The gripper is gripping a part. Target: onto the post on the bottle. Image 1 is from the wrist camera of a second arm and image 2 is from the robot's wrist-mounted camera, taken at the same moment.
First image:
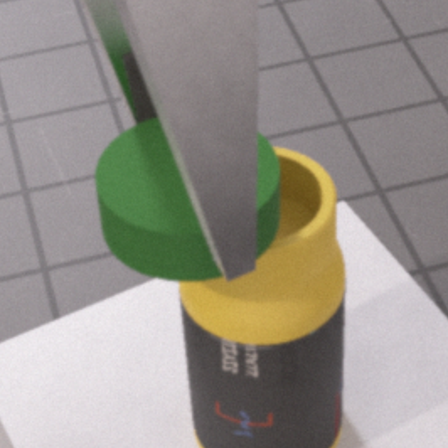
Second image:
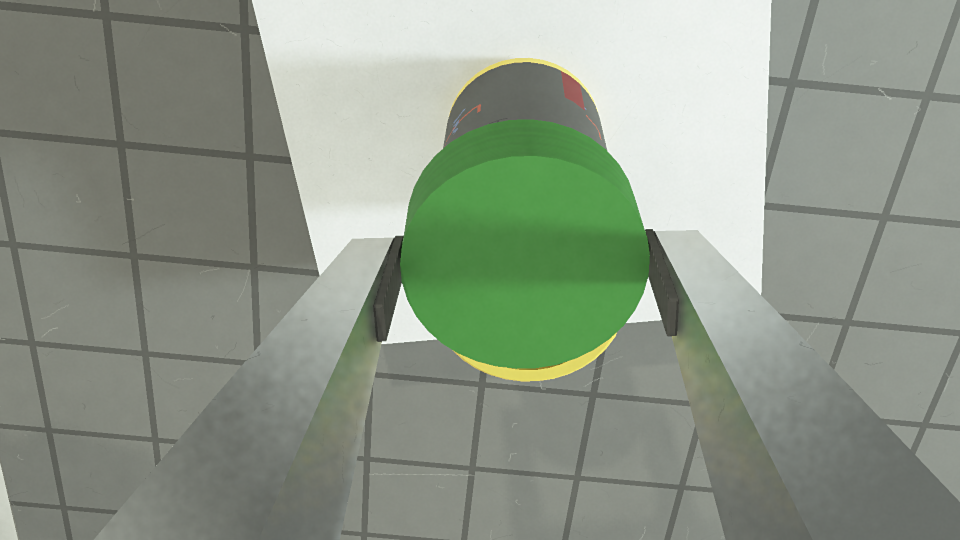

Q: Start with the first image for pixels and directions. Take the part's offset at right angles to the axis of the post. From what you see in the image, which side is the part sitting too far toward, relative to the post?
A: The left
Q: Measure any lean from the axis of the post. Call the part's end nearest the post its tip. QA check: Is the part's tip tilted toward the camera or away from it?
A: The tip is tilted 2° toward the camera.
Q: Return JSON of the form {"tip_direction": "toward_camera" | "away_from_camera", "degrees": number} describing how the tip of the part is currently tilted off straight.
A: {"tip_direction": "toward_camera", "degrees": 2}
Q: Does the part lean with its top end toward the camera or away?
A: away
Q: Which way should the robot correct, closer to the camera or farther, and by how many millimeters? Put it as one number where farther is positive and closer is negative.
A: +7.1 mm
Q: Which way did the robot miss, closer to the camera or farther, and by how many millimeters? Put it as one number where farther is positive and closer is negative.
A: -7.1 mm
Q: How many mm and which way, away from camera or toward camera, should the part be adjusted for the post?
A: 7.1 mm away from the camera.
